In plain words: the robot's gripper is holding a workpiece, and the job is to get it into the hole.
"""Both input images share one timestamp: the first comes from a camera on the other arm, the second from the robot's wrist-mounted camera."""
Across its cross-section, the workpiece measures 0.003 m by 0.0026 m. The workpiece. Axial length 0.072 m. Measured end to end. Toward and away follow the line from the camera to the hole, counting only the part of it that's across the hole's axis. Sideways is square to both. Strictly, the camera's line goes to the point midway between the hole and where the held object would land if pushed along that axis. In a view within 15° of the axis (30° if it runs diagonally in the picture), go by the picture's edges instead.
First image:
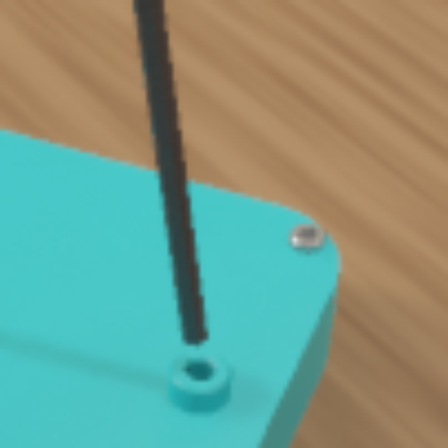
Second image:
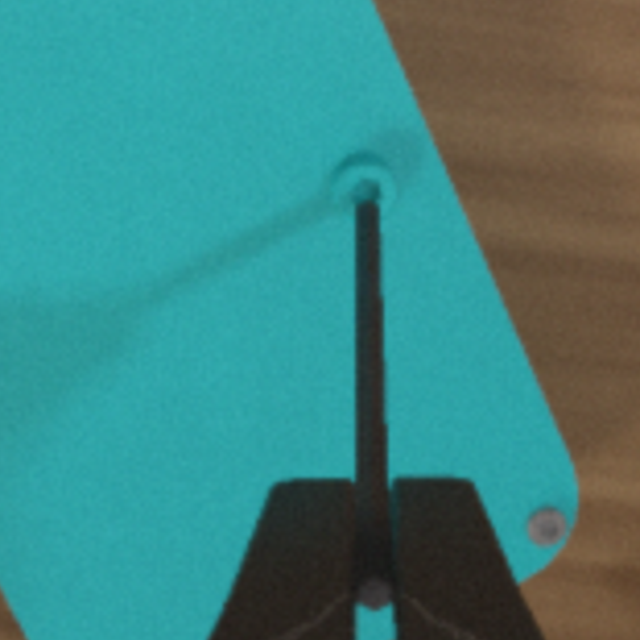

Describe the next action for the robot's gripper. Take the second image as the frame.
Swing the workpiece's back end 9° to the right, pivoting on its tip. Turn it 22° anticlockwise, as seen from its back end. Shift the workpiece 1 mm to the right. Then push it straight in.
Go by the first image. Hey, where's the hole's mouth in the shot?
[200, 368]
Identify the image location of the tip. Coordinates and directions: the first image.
[195, 338]
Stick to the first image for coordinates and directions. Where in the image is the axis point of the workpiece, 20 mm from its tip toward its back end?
[174, 188]
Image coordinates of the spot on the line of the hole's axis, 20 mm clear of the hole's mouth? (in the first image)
[209, 229]
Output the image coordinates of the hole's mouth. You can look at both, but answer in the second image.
[367, 194]
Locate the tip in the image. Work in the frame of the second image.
[367, 212]
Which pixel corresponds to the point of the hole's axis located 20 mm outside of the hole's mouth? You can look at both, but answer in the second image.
[398, 259]
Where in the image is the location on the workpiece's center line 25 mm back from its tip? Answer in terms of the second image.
[369, 315]
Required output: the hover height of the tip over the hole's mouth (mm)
4
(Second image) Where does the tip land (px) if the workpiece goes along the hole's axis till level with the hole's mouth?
[361, 198]
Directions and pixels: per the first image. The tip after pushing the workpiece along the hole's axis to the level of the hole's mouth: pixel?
[193, 367]
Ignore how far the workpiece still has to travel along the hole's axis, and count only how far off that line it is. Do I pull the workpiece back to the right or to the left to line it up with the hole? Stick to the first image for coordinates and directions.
right
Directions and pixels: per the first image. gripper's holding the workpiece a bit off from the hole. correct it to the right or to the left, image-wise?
to the right
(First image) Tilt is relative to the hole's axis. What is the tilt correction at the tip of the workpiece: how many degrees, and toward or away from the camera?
3° away from the camera
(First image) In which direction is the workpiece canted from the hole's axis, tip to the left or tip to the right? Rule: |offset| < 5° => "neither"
right
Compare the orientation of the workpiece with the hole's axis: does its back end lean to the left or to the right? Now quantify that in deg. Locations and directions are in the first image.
9° left
